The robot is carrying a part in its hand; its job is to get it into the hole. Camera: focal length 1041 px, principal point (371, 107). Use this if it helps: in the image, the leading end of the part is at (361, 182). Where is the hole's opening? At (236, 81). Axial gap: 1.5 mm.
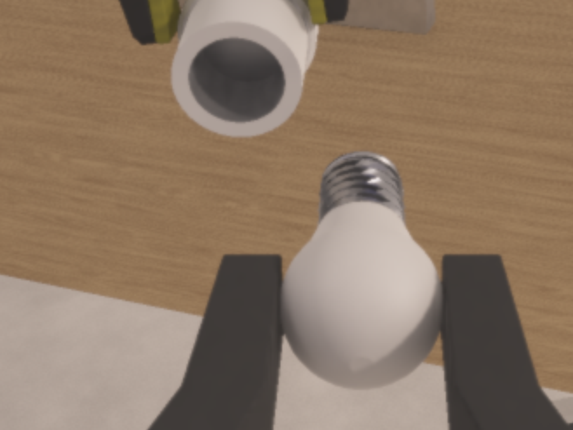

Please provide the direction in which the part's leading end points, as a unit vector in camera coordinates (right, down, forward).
[-0.01, -0.54, 0.84]

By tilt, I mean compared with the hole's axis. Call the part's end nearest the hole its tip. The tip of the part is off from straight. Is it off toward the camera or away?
toward

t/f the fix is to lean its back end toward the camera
true

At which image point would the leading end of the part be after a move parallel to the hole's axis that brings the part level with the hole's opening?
(361, 177)

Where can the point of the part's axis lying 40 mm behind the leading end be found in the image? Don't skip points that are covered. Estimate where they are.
(362, 361)

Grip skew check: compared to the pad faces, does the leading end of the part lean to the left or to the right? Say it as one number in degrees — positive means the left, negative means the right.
1

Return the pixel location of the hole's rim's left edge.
(188, 75)

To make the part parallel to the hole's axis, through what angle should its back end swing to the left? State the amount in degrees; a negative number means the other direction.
1

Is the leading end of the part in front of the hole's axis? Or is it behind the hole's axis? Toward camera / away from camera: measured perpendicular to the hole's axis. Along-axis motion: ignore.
Behind

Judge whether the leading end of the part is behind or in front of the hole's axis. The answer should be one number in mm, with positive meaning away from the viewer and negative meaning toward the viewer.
15.8
